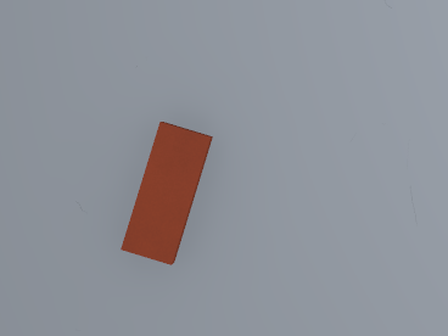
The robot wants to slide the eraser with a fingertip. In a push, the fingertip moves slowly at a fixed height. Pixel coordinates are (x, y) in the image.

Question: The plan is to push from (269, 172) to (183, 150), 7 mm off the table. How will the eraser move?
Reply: It slides, and turns counterclockwise by about 40° (seen from above).
